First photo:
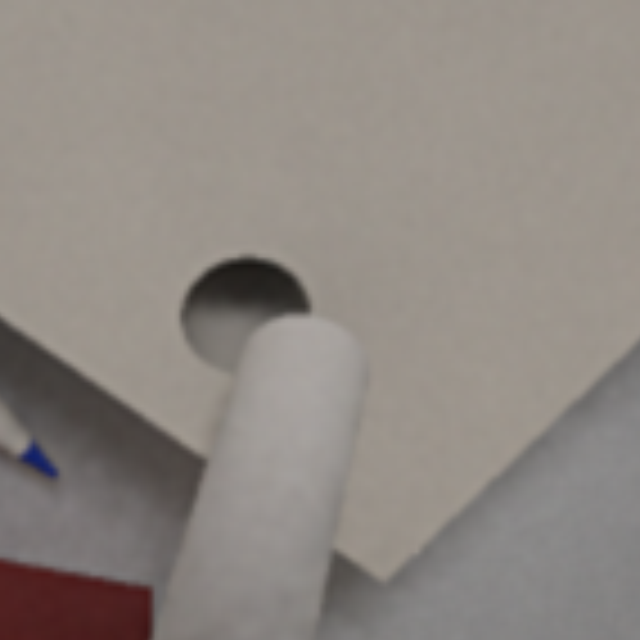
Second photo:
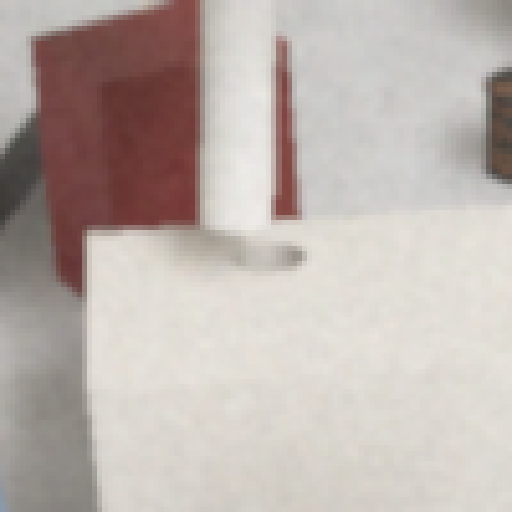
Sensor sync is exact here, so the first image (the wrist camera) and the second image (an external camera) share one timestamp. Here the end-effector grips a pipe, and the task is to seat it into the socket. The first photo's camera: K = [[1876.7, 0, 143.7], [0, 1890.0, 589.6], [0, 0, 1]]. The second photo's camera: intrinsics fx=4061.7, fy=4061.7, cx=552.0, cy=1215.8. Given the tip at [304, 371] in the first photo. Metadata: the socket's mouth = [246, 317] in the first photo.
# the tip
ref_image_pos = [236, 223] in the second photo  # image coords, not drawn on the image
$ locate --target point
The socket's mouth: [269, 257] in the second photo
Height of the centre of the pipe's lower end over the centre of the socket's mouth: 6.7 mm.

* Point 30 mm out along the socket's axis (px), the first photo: [256, 507]
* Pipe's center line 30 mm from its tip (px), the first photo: [243, 603]
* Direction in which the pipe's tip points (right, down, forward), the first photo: [0.21, -0.64, 0.74]
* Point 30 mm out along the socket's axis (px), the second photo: [255, 70]
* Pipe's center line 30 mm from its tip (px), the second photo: [239, 22]
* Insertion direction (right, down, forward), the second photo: [0.03, 0.79, 0.62]
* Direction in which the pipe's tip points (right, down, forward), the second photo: [-0.05, 0.89, 0.45]
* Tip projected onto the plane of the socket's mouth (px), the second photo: [239, 264]
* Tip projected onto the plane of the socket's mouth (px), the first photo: [300, 333]
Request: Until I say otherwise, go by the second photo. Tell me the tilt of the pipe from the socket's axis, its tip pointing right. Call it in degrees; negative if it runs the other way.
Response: -6
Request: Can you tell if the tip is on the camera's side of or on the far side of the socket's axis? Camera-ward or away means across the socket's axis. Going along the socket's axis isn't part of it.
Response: Camera's side
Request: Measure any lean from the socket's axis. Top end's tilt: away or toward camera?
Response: away
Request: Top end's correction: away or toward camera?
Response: toward
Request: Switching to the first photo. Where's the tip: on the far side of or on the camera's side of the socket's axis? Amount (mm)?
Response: Far side, 2.1 mm
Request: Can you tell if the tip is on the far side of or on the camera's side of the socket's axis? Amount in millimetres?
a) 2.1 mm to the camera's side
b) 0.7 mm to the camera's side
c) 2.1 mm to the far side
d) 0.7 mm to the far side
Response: c
